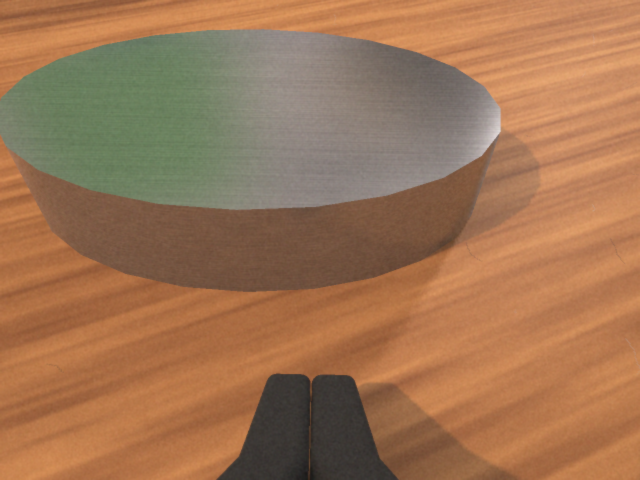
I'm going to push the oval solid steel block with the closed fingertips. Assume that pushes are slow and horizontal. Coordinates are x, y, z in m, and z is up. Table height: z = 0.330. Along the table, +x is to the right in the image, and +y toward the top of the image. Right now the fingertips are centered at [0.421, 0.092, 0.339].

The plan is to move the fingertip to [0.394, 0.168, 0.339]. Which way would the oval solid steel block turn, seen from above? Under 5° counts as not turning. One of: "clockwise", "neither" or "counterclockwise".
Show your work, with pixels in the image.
The push goes from [310, 412] to [221, 165].
In the image, it goes mostly up.
The center of mass is at [256, 148]. Projected to the push's height, it's at [257, 165].
The push's line passes left of the center of mass.
Pushing up, left of the center of mass, turns it clockwise.
Answer: clockwise
